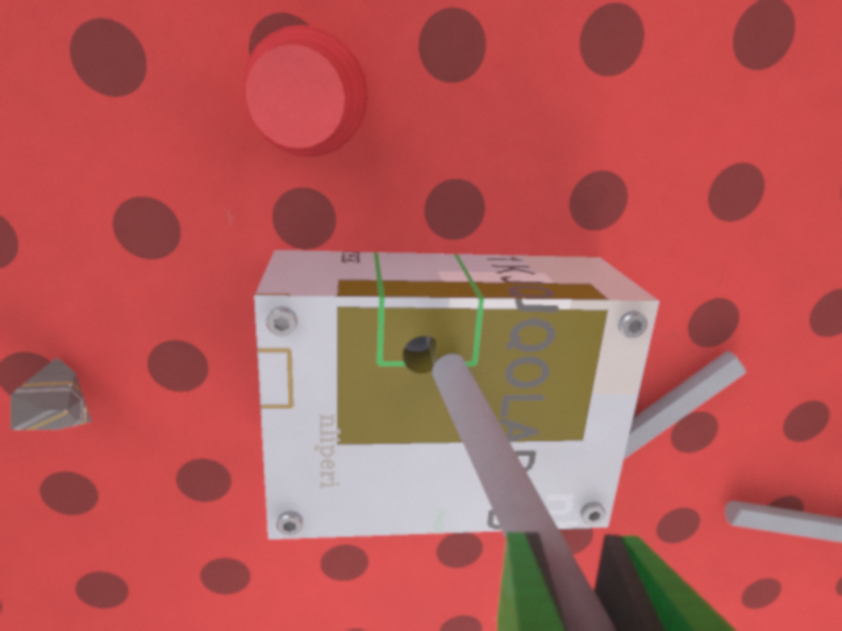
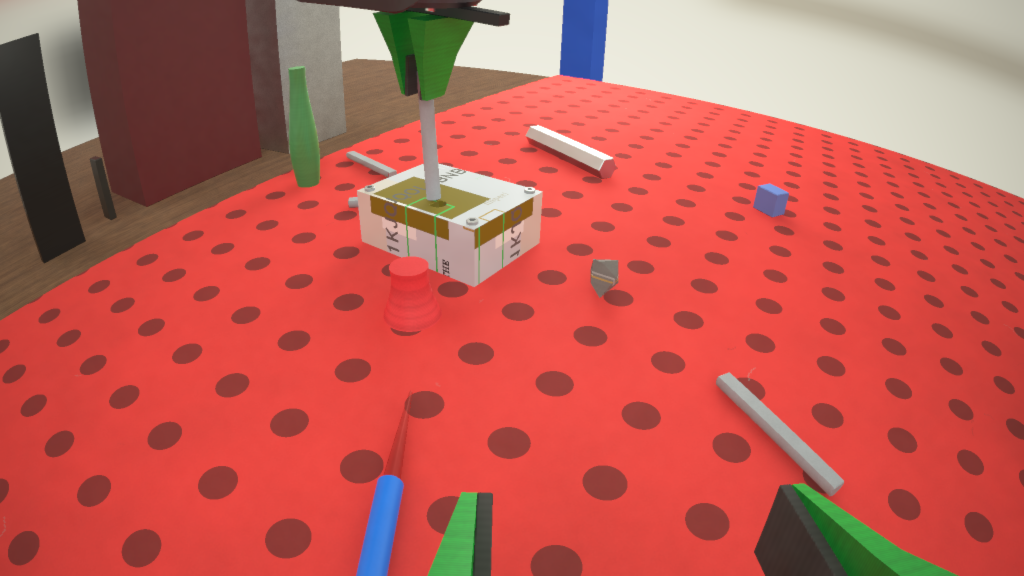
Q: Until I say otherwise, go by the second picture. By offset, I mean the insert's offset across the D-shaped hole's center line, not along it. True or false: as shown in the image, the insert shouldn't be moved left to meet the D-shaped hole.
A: True
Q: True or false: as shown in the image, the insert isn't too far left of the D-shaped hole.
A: False
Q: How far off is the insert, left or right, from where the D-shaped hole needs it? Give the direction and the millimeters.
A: 2.4 mm left
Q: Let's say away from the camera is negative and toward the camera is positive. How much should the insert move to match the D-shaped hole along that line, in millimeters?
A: +6.7 mm
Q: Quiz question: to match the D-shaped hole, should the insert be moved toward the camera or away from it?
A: Toward it
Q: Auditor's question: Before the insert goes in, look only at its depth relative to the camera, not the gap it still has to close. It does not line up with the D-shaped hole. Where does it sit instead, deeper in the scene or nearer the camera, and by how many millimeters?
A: Deeper in the scene, 6.7 mm
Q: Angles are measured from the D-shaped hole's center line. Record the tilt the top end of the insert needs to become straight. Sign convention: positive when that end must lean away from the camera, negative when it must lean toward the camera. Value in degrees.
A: -6°
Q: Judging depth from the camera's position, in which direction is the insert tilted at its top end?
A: Away from the camera's position
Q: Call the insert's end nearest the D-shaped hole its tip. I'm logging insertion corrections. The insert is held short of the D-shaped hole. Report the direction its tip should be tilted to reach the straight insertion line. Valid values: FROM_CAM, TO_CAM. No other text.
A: FROM_CAM
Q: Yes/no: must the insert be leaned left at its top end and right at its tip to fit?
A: no
